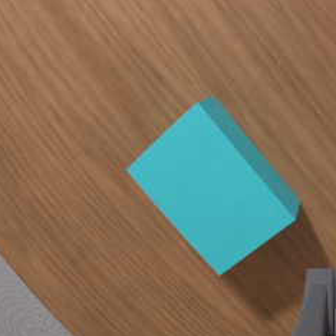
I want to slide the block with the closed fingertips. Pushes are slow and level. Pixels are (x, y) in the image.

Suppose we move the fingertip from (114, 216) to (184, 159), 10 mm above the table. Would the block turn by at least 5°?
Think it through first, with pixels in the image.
In the image, it goes mostly right.
The center of mass is at (214, 185). Projected to the push's height, it's at (217, 182).
The push's line passes above the center of mass.
Pushing right, above the center of mass, turns it clockwise.
Answer: Yes.
